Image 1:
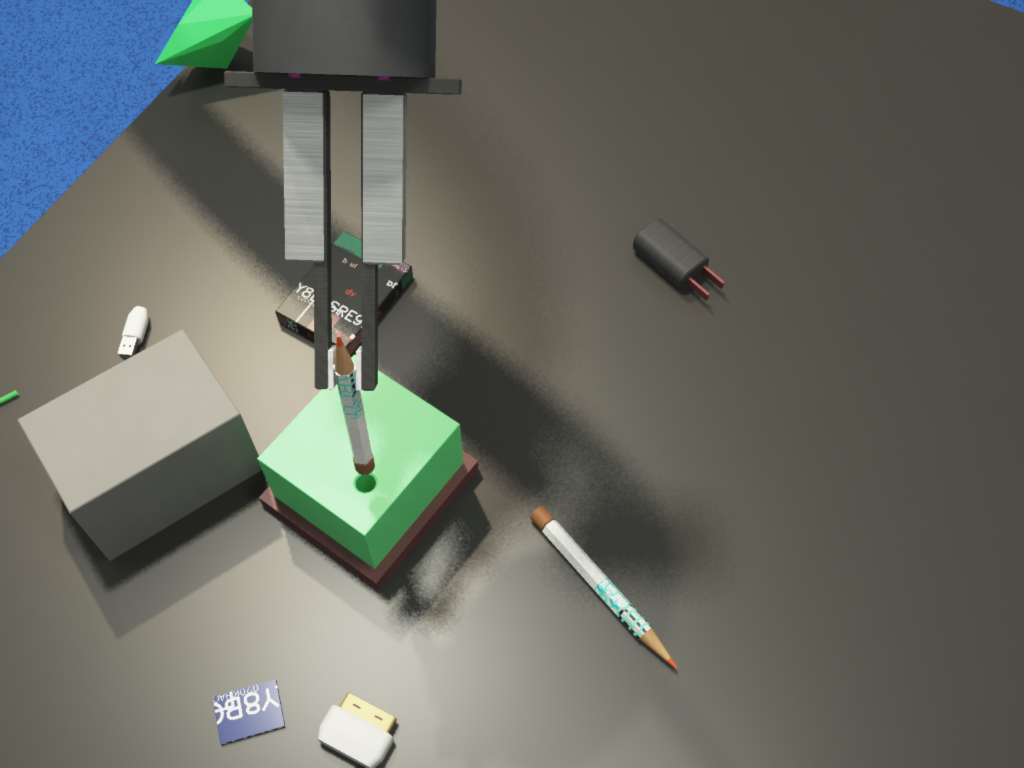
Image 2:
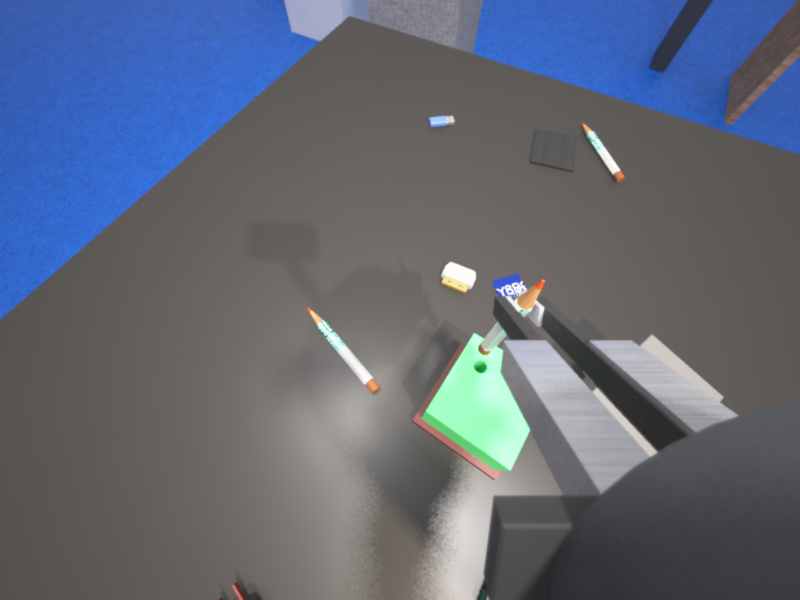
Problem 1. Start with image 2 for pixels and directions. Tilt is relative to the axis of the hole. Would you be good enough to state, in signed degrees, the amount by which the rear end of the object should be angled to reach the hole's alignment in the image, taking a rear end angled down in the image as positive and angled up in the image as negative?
-2°

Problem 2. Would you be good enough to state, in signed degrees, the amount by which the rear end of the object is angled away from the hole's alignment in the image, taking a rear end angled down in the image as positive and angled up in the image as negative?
+2°

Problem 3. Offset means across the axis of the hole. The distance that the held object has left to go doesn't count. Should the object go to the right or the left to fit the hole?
It should go to the right.

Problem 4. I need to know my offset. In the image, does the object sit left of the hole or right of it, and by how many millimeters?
Left of it, 3.6 mm

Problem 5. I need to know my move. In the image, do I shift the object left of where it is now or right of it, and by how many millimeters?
Right of it, 3.6 mm

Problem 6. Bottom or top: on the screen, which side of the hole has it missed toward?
top

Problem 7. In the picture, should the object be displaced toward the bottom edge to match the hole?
Yes

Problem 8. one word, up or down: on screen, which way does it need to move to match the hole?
down
